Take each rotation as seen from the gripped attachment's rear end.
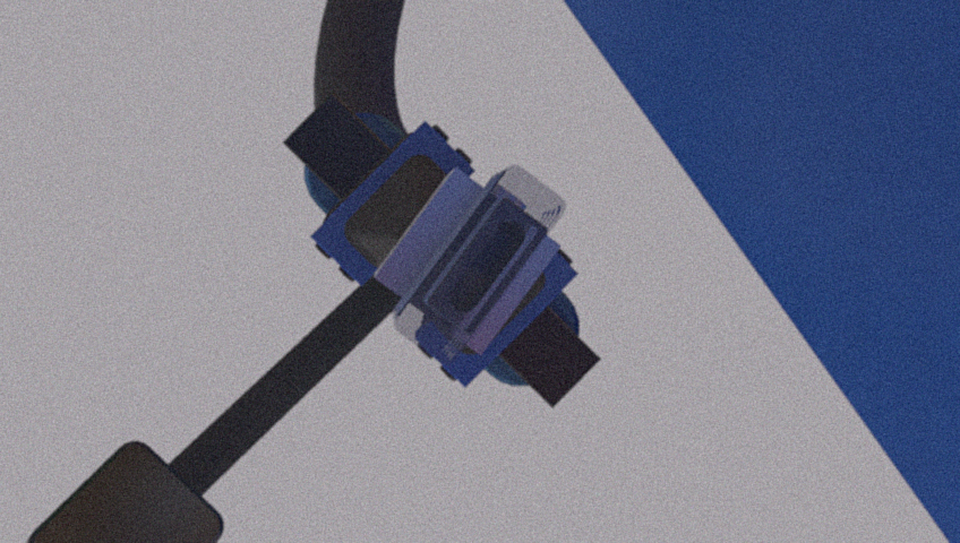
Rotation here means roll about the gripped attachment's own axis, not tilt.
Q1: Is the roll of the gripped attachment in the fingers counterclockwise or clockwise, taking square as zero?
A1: clockwise
